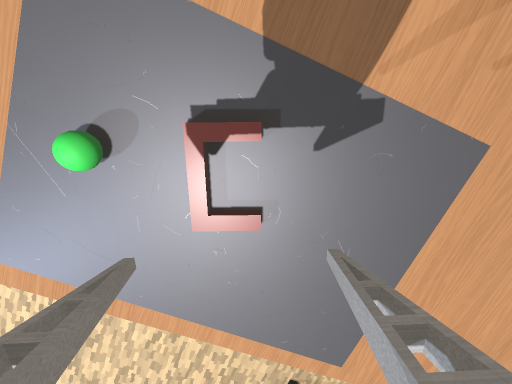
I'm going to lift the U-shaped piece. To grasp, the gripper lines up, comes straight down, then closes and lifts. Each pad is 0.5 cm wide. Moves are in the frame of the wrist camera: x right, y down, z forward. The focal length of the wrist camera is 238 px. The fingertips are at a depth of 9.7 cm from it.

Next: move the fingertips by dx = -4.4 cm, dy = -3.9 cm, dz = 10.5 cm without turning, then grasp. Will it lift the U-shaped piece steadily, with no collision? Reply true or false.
true

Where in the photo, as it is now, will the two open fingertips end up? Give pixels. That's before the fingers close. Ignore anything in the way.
(146, 180) and (238, 176)

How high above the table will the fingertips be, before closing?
0.4 cm
